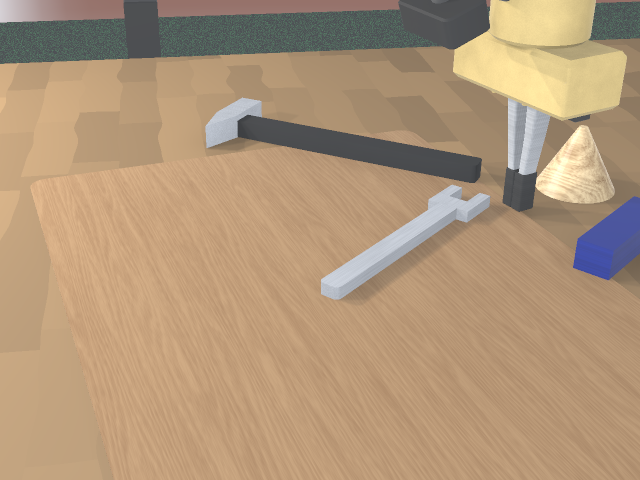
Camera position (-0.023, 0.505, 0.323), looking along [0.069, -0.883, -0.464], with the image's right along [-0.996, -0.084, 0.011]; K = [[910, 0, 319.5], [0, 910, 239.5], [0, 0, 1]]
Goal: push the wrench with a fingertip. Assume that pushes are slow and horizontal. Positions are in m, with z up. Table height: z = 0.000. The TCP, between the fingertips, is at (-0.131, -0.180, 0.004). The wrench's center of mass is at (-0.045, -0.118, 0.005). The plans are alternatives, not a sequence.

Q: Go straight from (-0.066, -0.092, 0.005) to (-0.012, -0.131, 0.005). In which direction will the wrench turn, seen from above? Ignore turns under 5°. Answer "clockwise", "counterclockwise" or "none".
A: clockwise

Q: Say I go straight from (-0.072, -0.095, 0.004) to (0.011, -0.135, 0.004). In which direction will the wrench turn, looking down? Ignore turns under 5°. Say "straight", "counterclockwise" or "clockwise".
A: clockwise

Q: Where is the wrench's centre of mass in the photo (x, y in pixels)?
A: (412, 234)

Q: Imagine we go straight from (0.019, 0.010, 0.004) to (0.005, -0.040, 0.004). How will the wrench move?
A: It slides along with almost no turn.

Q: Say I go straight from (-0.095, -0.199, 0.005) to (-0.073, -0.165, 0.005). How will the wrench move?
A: It slides along with almost no turn.

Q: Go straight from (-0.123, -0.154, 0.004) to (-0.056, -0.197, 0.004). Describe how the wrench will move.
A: It slides, and turns counterclockwise by about 30° (seen from above).

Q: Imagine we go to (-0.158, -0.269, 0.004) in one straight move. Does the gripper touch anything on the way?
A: Yes

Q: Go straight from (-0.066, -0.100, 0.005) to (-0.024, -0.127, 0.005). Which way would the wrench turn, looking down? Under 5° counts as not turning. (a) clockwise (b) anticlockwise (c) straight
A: a

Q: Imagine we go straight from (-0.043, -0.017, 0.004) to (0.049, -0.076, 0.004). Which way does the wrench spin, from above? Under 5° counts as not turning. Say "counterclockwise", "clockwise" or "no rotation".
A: clockwise

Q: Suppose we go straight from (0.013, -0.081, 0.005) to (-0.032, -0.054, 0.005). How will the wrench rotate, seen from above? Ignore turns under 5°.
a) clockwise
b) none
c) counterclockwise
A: c

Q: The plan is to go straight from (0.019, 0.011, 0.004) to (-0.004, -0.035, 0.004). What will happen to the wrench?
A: It slides along with almost no turn.

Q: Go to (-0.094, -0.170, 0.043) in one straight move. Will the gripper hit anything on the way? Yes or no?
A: No
